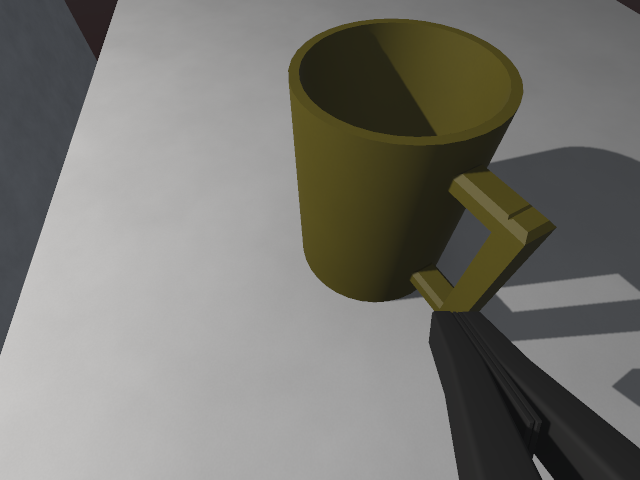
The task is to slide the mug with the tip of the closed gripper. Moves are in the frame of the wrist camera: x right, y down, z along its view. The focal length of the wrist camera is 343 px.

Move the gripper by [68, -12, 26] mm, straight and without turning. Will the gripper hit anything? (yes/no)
no

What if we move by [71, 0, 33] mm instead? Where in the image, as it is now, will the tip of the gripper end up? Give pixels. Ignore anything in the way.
[620, 304]

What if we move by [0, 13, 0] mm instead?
[454, 378]

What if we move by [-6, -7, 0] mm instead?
[430, 301]

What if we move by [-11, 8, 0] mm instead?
[410, 357]
